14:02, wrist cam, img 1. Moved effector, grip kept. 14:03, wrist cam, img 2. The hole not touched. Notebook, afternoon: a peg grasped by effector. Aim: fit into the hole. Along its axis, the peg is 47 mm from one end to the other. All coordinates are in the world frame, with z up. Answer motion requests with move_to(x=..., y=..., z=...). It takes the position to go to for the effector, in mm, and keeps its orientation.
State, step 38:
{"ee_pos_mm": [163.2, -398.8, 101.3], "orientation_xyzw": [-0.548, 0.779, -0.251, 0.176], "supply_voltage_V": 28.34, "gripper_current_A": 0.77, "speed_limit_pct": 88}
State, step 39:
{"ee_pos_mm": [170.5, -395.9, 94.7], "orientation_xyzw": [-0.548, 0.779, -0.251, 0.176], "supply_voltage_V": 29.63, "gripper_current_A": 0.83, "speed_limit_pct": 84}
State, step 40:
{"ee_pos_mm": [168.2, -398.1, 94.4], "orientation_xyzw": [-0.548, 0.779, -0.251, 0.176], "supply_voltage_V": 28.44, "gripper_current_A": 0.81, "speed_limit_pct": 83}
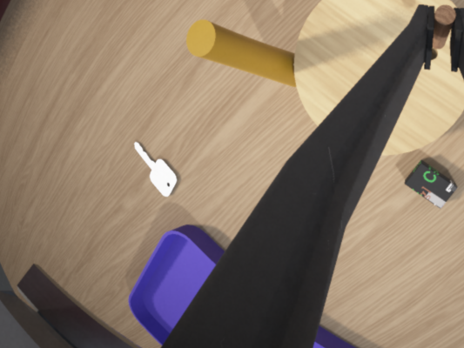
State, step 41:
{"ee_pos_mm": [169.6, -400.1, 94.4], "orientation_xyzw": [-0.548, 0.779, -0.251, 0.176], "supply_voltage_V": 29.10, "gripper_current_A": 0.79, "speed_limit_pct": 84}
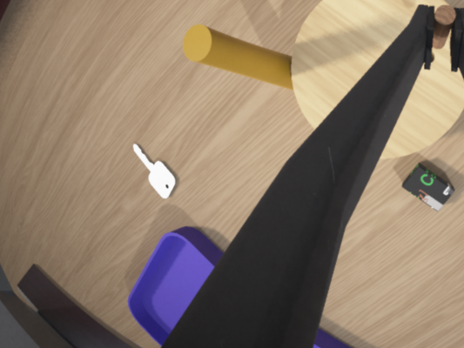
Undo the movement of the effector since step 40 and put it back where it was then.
move_to(x=168.2, y=-398.1, z=94.4)

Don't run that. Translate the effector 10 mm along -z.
move_to(x=169.6, y=-400.1, z=84.4)
